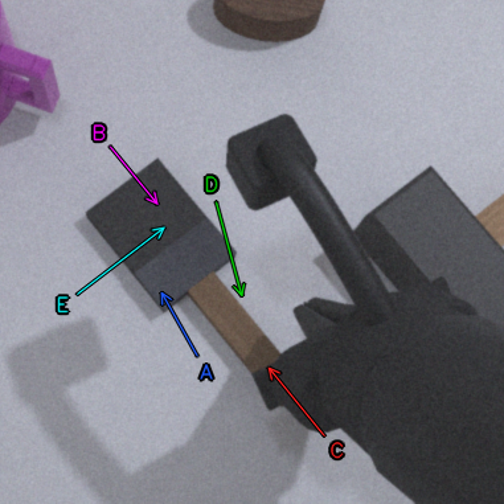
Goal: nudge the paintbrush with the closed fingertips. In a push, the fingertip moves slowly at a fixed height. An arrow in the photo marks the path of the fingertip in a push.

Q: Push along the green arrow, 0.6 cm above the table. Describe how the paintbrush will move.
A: It slides, and turns clockwise by about 10° (seen from above).
